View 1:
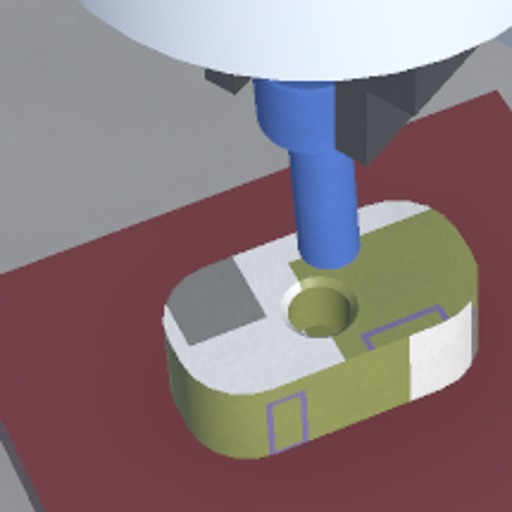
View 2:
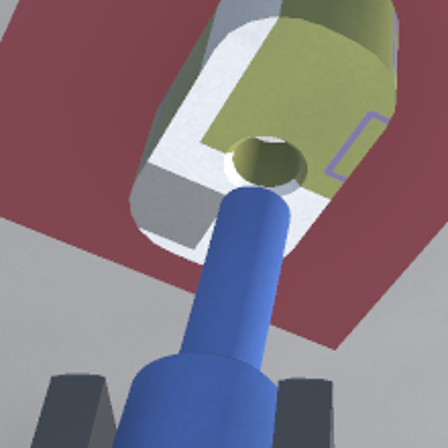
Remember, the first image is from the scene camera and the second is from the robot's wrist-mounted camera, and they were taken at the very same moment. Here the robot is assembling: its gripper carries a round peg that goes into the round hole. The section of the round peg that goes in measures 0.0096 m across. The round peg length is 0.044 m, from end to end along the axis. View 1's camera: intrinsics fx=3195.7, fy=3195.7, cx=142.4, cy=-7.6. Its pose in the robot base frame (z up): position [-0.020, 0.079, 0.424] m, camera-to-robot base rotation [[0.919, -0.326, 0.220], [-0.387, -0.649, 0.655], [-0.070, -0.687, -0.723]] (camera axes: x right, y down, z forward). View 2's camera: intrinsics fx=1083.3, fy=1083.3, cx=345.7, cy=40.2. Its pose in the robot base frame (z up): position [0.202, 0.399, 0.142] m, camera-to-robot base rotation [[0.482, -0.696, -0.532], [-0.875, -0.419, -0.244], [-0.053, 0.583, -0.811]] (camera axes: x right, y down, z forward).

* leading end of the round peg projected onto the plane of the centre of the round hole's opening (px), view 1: [331, 295]
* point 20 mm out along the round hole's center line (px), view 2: [248, 271]
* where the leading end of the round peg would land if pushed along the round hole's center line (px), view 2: [265, 151]
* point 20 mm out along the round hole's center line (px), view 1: [315, 226]

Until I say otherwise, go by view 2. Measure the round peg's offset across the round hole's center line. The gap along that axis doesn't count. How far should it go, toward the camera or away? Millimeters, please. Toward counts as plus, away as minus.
-3 mm
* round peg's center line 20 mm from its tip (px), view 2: [227, 330]

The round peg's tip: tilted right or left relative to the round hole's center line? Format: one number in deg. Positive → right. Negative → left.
3

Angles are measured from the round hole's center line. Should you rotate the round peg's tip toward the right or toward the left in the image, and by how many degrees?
Toward the left, 3°
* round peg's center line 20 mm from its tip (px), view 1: [321, 158]
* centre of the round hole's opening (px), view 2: [265, 167]
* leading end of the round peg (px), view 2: [255, 212]
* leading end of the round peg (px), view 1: [329, 245]
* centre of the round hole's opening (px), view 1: [319, 307]

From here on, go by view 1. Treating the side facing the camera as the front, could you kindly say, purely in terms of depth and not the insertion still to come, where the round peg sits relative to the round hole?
Behind it
